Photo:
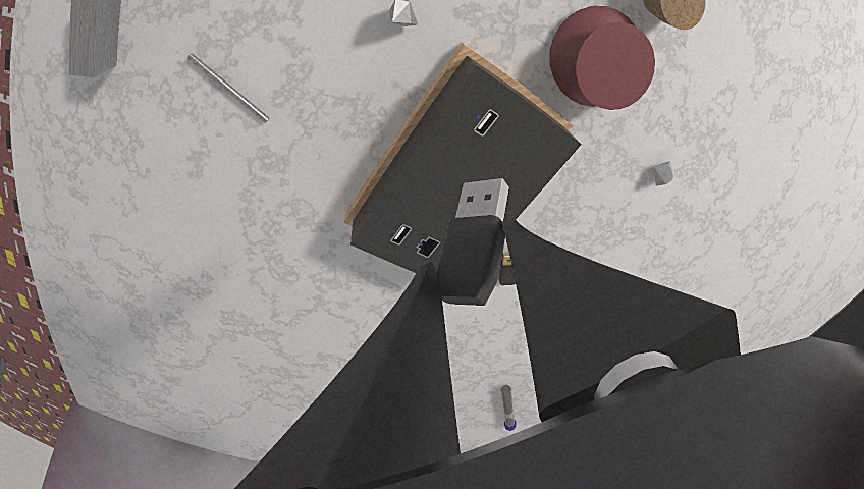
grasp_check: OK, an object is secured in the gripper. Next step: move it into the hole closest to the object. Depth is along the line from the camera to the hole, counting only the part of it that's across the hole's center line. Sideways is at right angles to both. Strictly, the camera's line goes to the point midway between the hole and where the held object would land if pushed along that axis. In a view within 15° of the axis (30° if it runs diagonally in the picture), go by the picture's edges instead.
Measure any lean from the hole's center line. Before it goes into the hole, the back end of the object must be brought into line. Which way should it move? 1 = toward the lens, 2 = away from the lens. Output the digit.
1
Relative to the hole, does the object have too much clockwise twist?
Yes.
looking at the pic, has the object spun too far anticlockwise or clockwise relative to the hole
clockwise
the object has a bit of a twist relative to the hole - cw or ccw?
cw
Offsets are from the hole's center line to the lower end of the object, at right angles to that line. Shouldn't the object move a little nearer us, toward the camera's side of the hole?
No
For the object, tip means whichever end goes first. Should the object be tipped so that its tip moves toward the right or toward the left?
Its tip should move toward the left.
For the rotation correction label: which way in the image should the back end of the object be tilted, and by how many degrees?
Right, 30°
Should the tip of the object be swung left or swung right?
It should be swung left.
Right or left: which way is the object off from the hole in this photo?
It's off to the left.
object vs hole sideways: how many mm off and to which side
10.4 mm, left
